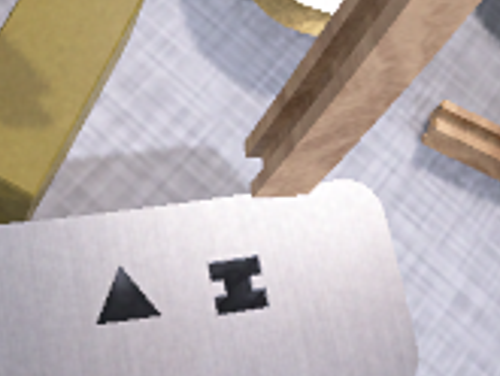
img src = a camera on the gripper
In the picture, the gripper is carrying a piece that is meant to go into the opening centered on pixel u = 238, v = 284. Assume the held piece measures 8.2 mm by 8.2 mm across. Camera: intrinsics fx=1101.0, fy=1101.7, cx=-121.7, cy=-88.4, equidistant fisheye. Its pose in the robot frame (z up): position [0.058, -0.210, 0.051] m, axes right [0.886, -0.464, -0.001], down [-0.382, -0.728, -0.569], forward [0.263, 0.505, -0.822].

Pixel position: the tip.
(274, 170)
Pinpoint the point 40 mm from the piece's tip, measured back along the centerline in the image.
(389, 25)
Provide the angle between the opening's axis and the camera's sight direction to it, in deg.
23°
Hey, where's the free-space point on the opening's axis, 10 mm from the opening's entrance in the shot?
(256, 268)
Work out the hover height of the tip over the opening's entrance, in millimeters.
43.7 mm
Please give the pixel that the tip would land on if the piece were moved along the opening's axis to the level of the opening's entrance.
(193, 264)
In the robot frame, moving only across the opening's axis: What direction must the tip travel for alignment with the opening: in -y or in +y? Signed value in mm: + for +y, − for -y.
-7.2
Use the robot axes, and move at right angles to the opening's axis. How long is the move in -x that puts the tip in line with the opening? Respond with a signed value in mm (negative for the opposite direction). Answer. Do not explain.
-4.8
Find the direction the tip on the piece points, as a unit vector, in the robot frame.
[0.00, 0.00, -1.00]
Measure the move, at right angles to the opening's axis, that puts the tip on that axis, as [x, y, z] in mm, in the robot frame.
[4.8, -7.2, 0.0]
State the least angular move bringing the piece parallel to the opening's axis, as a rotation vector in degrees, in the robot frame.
[0, 0, 0]
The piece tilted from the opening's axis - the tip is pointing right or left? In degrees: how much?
0°
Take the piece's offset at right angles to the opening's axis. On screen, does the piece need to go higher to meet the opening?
No
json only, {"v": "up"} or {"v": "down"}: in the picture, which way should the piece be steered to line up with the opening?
{"v": "down"}
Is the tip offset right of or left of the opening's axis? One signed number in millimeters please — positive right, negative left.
-7.6
